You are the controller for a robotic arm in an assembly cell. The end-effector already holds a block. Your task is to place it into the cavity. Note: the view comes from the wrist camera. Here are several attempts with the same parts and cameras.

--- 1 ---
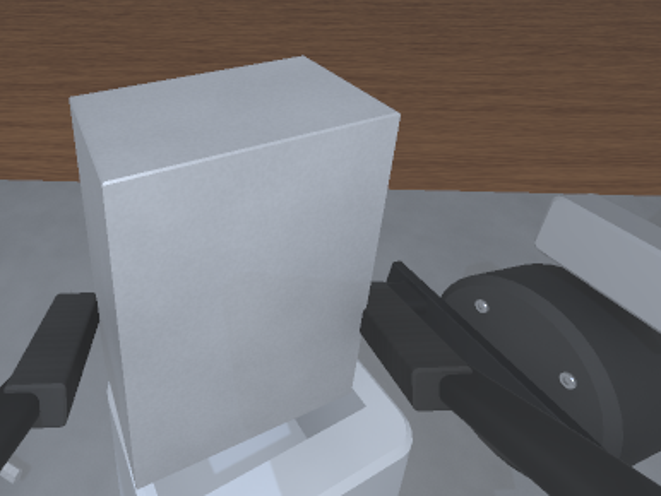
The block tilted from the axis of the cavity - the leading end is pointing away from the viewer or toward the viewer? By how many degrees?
away, 0.6 degrees

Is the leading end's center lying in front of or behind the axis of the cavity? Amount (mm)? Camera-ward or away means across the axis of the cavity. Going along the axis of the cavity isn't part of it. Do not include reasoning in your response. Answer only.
in front, 1 mm

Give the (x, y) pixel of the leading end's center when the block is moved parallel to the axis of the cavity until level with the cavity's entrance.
(223, 398)

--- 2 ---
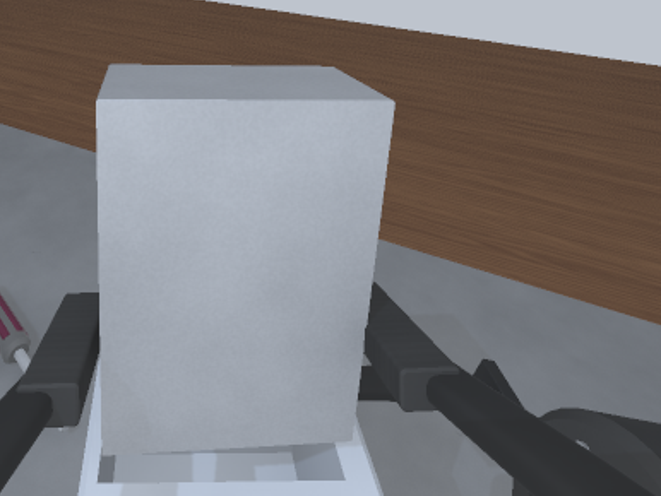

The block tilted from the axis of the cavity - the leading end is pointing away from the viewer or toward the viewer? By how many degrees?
toward, 8.0 degrees

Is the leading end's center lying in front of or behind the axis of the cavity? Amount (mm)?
0 mm

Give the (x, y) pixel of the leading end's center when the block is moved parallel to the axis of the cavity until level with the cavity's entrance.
(217, 411)

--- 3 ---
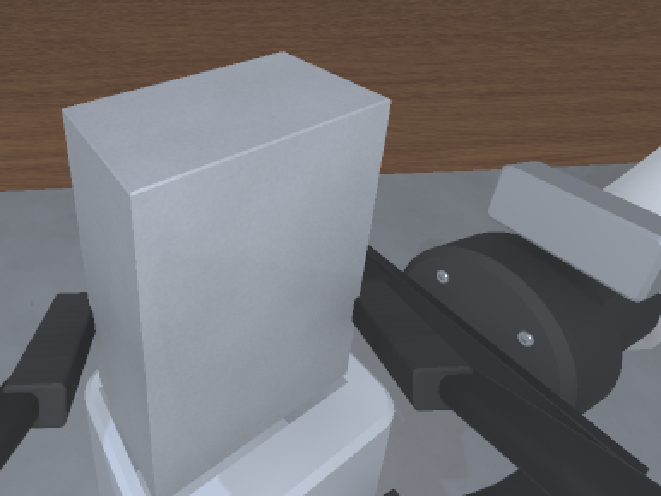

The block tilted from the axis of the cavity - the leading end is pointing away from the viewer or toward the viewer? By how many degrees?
away, 0.5 degrees

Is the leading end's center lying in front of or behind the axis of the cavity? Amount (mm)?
0 mm

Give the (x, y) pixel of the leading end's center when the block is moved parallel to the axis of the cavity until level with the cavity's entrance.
(223, 385)

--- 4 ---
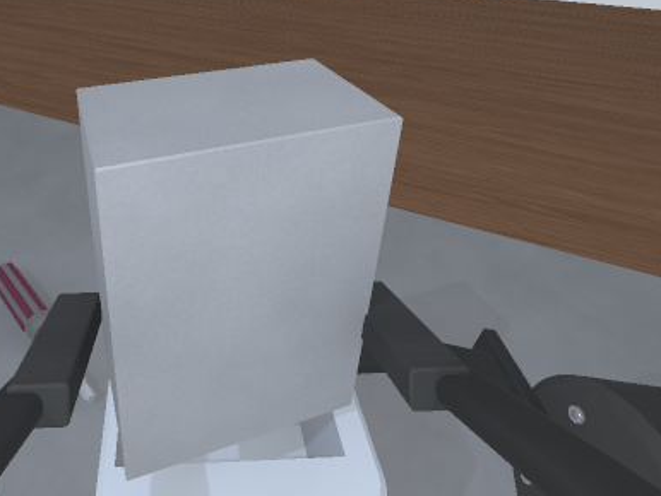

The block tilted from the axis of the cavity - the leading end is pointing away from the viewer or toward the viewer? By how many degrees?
toward, 1.7 degrees

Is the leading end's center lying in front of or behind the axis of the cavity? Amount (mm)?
in front, 3 mm

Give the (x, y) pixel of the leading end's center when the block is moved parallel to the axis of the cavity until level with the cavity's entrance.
(221, 406)

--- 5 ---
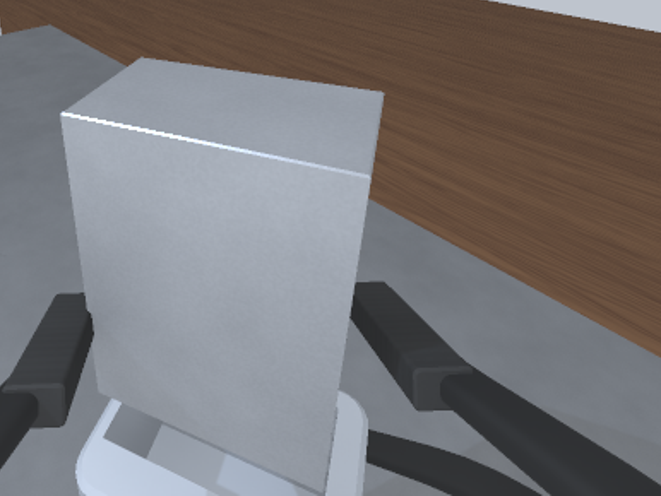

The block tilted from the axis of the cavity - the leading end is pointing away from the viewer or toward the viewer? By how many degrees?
toward, 0.2 degrees

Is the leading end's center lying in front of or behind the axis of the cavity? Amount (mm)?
0 mm

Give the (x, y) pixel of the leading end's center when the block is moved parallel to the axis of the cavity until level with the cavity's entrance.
(222, 422)

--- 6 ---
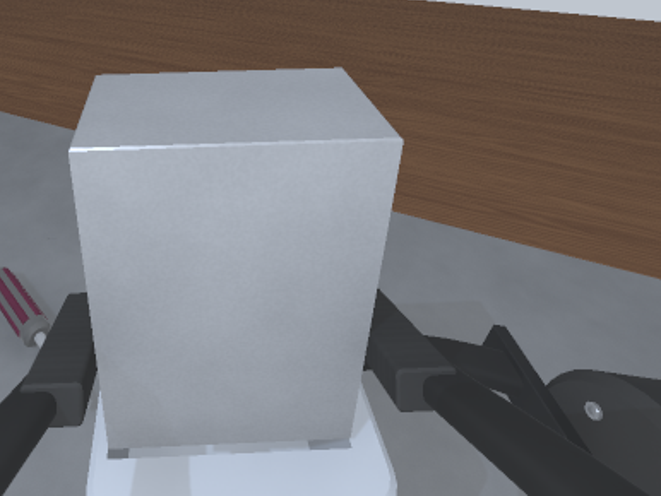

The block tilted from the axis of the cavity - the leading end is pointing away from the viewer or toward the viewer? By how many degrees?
0.0 degrees

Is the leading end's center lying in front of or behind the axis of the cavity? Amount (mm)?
0 mm

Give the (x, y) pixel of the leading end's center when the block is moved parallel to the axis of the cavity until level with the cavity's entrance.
(223, 384)

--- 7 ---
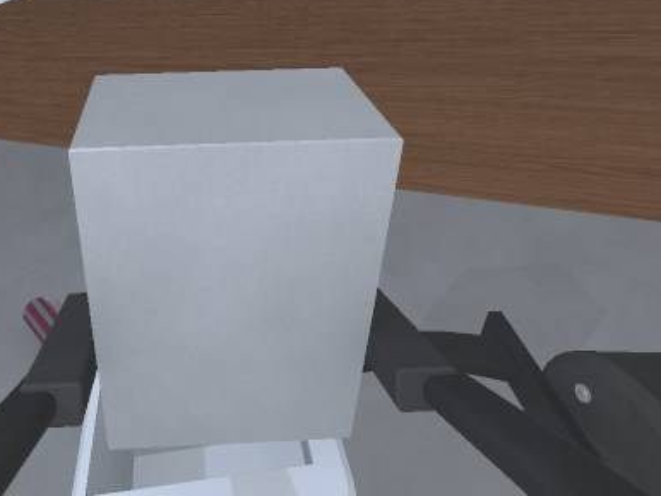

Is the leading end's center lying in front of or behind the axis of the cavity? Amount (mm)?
in front, 4 mm

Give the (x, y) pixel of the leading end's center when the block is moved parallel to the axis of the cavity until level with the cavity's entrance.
(231, 413)

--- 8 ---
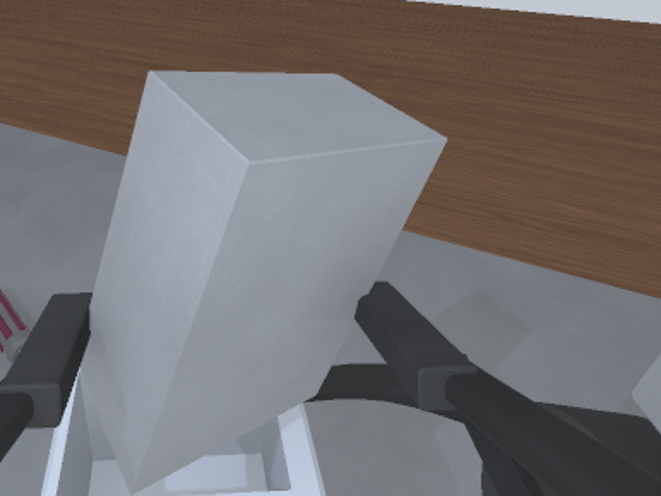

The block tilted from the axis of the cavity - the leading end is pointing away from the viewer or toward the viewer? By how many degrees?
toward, 1.5 degrees

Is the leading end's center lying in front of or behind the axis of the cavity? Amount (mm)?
0 mm

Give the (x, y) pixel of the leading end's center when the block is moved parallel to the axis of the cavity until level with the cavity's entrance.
(200, 421)
